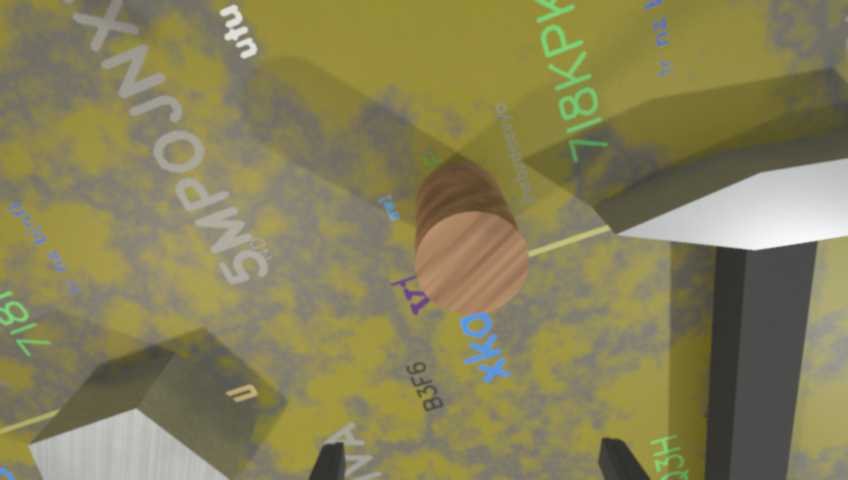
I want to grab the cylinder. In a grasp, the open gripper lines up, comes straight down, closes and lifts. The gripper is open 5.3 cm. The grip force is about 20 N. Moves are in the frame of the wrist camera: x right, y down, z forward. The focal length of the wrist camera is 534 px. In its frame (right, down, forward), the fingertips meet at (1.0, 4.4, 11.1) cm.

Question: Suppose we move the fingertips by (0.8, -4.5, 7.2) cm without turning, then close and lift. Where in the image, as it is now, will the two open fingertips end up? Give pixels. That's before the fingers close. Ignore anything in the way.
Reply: (399, 238) and (553, 235)

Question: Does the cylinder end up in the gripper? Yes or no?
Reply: Yes
